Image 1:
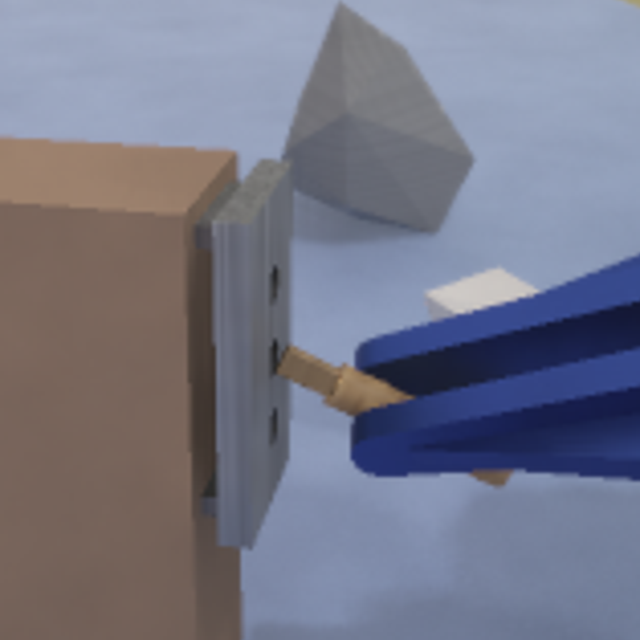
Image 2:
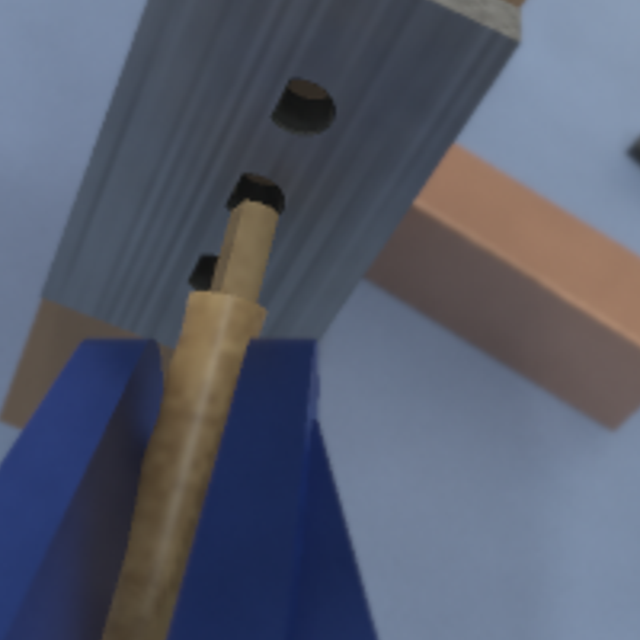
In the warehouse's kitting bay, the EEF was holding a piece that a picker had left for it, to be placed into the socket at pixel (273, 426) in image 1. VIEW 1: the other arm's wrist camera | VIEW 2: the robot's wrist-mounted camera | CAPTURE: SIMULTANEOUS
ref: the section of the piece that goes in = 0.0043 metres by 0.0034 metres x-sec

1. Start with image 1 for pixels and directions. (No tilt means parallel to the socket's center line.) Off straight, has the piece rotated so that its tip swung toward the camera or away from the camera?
Toward the camera
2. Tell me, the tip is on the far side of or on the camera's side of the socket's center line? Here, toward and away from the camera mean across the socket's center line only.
Camera's side
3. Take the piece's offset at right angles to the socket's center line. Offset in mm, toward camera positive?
4.6 mm
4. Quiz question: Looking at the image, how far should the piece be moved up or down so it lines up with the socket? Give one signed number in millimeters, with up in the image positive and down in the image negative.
-9.2 mm
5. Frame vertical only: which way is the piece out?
Toward the top
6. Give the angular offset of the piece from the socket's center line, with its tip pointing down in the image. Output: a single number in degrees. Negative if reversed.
-20
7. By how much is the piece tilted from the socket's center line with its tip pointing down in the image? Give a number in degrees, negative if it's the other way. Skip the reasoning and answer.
-20
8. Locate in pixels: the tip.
(282, 358)
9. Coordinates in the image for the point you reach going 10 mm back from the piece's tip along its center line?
(349, 391)
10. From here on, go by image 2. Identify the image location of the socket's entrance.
(212, 276)
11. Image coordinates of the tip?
(252, 209)
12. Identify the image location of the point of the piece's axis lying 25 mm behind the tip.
(163, 550)
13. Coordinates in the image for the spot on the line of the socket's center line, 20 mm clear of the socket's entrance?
(135, 485)
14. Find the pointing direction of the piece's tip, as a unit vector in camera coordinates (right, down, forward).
[0.18, -0.88, 0.44]
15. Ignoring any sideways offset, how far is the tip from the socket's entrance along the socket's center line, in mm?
1.1 mm
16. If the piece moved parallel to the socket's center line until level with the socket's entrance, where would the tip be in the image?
(255, 200)
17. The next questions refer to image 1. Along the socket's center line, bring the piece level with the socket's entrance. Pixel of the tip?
(274, 357)
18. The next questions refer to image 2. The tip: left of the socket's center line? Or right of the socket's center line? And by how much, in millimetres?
Right, 1.3 mm
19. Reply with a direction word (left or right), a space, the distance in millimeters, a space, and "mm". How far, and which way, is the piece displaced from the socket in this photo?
right 1.3 mm
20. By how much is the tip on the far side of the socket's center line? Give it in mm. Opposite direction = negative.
-10.2
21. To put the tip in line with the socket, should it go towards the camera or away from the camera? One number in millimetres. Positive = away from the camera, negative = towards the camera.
+10.2
